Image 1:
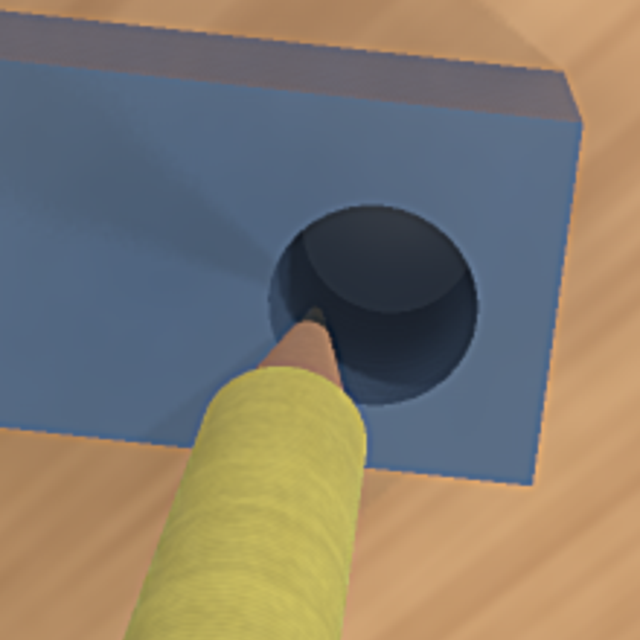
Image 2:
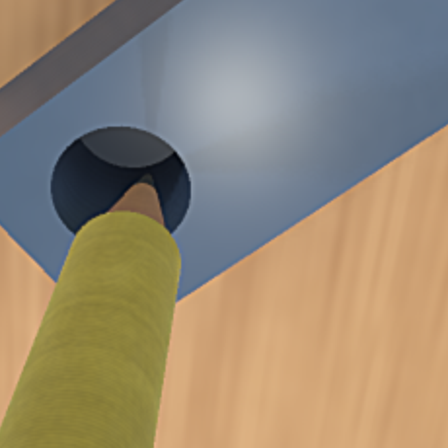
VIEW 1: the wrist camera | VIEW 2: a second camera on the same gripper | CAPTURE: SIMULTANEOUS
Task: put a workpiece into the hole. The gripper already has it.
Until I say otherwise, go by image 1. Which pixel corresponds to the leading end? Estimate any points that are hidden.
x=315, y=313
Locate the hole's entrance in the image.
x=372, y=307
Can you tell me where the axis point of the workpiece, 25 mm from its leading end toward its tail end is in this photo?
x=284, y=440
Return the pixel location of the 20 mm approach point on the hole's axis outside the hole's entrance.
x=356, y=382
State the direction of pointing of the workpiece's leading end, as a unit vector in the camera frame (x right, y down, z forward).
[0.03, -0.38, 0.92]
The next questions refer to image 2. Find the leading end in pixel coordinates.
x=147, y=178
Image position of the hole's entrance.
x=121, y=190
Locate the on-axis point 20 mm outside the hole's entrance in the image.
x=111, y=262
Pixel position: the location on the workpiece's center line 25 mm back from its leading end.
x=125, y=261
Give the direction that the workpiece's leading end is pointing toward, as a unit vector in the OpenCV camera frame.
[0.03, -0.38, 0.92]
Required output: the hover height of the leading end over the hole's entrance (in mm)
2.9 mm
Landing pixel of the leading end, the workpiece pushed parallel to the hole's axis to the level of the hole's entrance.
x=148, y=169
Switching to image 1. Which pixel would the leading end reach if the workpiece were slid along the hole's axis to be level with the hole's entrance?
x=318, y=304
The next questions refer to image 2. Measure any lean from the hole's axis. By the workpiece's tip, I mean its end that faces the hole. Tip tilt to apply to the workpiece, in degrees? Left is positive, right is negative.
+4°
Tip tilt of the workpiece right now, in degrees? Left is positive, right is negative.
-4°
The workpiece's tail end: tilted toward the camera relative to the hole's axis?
yes
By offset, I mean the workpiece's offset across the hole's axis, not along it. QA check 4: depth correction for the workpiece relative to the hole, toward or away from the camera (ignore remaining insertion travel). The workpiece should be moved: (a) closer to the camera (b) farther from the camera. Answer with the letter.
b
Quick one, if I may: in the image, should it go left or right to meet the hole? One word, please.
left
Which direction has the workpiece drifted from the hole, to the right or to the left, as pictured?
It has drifted to the right.
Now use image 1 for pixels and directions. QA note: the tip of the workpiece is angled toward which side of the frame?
Left
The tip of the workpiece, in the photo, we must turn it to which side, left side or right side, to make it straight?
right
